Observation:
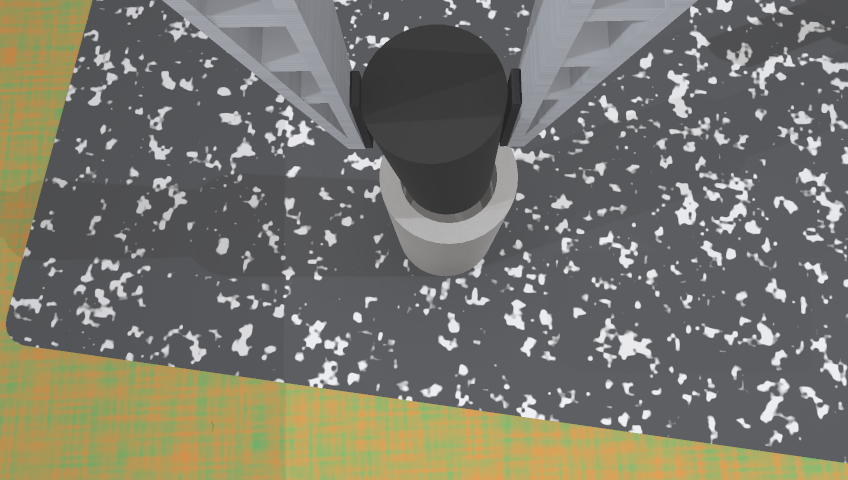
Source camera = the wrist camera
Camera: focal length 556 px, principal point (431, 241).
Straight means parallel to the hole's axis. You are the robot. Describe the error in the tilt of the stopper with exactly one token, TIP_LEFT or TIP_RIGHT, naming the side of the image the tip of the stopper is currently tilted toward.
TIP_RIGHT
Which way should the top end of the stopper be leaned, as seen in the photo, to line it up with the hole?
Right
